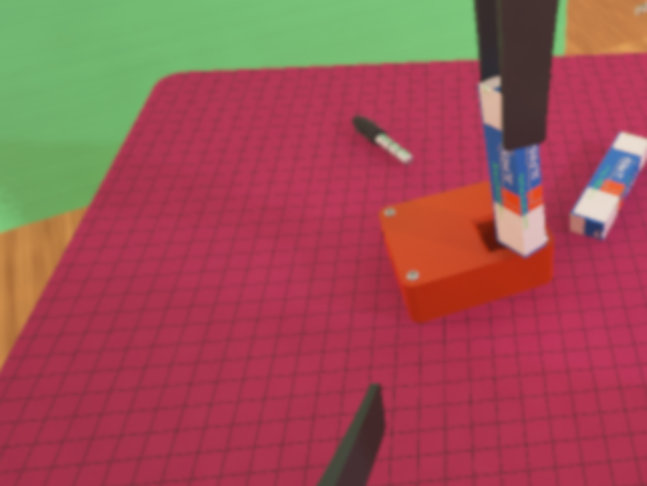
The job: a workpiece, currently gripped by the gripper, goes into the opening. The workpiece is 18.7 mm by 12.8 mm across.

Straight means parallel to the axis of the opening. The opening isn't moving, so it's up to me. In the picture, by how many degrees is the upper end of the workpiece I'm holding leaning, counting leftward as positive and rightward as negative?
4°
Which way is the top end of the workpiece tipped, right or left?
It's tipped left.
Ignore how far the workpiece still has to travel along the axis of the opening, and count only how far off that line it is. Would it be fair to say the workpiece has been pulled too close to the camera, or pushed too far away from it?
pulled
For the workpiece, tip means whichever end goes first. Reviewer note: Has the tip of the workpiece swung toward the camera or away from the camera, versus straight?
The tip has swung 9° toward the camera.
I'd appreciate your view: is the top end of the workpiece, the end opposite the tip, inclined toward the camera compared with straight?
No
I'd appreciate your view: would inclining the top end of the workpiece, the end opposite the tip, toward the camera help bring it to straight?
Yes
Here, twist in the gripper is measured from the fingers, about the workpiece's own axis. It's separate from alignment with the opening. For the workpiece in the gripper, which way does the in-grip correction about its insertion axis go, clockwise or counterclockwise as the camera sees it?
clockwise
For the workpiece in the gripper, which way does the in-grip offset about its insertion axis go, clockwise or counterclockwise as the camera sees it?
counterclockwise
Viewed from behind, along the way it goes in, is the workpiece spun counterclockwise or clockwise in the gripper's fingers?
counterclockwise
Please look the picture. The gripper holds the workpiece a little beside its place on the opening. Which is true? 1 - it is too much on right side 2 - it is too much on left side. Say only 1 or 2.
1
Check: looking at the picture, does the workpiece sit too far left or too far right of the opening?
Too far right
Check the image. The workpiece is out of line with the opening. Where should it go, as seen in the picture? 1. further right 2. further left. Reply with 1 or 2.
2
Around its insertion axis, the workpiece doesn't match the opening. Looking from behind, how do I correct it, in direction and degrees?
Clockwise by 22°
